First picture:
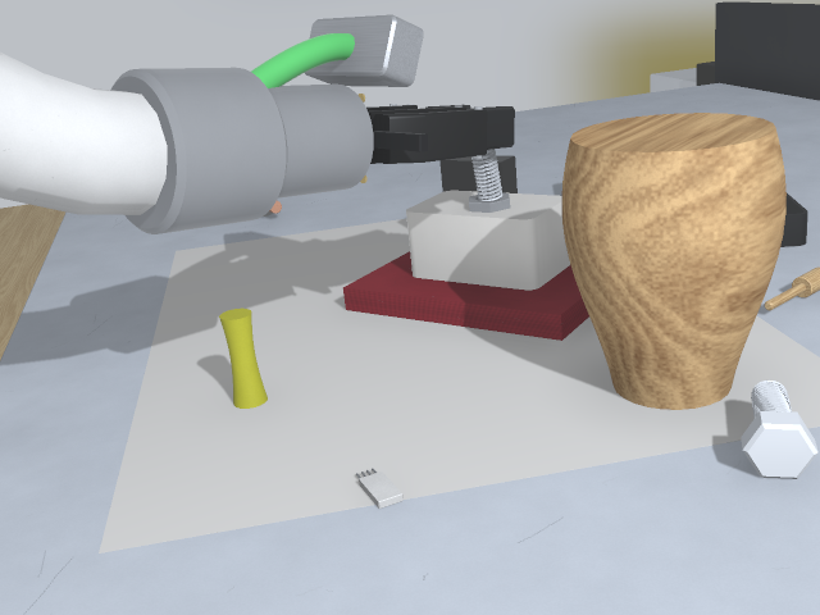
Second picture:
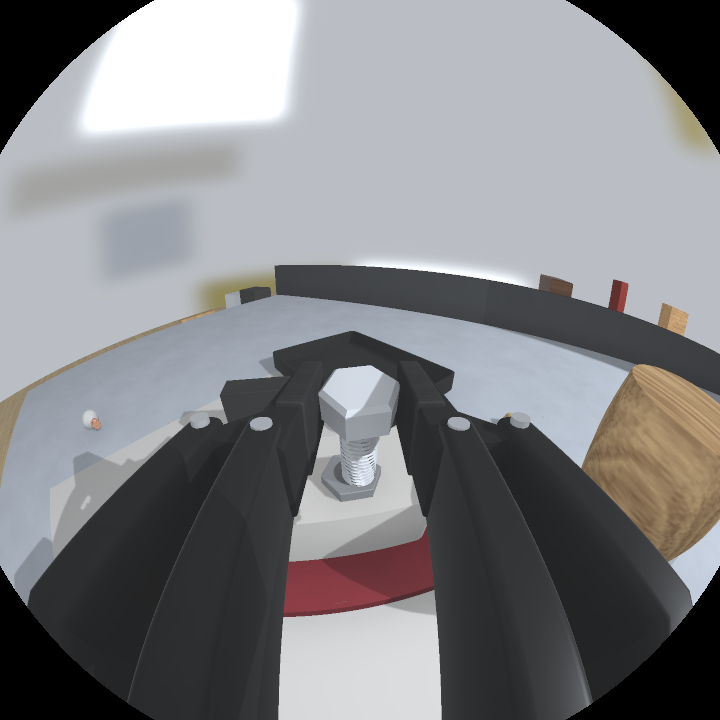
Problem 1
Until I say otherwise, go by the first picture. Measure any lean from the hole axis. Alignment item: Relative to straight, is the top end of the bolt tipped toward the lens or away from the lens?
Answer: The top end is tipped 6° toward the lens.
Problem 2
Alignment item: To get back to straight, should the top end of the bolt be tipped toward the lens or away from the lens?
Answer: The top end should be tipped 6° away from the lens.
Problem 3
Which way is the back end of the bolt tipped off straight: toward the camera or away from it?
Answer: The back end is tipped toward the camera.
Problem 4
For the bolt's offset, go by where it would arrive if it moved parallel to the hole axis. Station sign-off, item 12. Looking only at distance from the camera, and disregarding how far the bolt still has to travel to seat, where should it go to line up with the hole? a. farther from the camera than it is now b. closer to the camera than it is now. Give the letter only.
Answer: a
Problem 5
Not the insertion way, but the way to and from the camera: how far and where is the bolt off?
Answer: 4.0 mm too close to the camera
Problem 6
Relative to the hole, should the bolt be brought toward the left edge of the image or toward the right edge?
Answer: It should be brought toward the left edge.
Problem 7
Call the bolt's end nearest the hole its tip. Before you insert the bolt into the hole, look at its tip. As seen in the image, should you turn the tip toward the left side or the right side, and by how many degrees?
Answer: The left side, 5 degrees
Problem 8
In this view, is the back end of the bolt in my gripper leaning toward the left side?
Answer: Yes
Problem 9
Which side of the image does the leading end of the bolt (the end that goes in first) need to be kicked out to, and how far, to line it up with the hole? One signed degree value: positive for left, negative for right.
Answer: 5°
